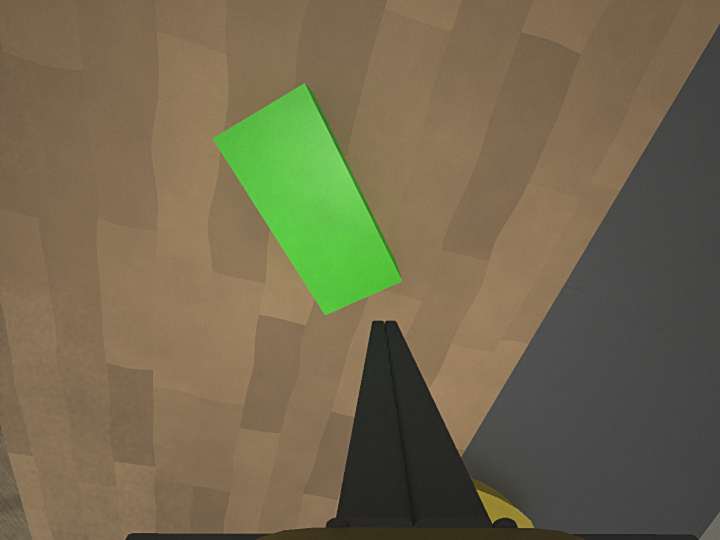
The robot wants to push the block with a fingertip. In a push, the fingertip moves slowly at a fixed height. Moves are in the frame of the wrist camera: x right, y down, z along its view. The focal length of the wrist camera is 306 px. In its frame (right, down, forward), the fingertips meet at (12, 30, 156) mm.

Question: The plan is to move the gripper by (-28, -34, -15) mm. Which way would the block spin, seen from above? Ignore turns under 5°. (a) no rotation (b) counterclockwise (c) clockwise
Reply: c

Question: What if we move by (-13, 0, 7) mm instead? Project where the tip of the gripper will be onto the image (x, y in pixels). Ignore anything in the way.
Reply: (358, 326)

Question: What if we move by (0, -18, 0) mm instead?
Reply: (383, 294)

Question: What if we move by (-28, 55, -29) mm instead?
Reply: (322, 472)
